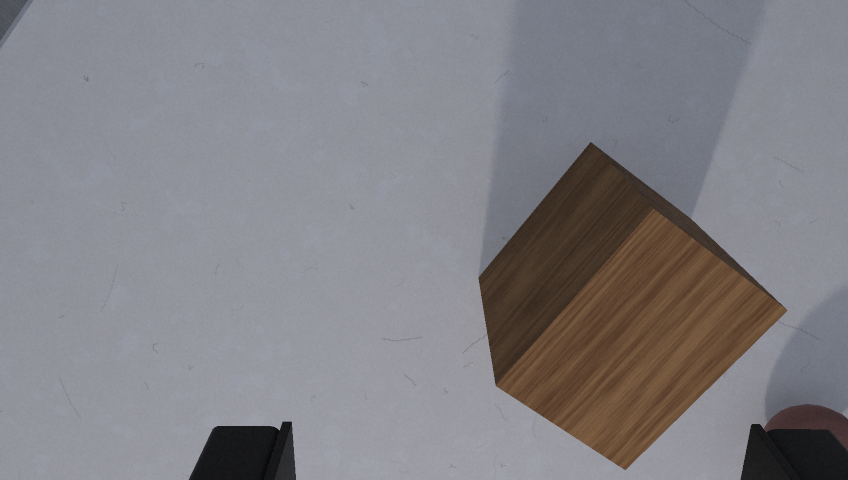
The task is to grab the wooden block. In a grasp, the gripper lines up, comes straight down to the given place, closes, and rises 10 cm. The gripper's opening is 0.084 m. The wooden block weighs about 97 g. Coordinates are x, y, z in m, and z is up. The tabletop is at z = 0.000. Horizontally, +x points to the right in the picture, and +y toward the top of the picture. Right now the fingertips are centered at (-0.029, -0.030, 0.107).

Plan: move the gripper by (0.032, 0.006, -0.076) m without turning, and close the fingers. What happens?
It's held firmly, and lifts cleanly.
